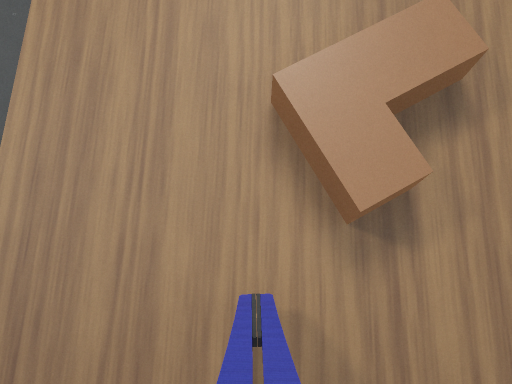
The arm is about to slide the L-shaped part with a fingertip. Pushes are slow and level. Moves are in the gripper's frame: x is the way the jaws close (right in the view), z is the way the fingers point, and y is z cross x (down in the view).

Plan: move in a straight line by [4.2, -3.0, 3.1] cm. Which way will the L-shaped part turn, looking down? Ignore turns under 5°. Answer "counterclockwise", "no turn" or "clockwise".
counterclockwise

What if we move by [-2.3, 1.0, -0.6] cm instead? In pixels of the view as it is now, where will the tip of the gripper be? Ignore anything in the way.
[188, 337]
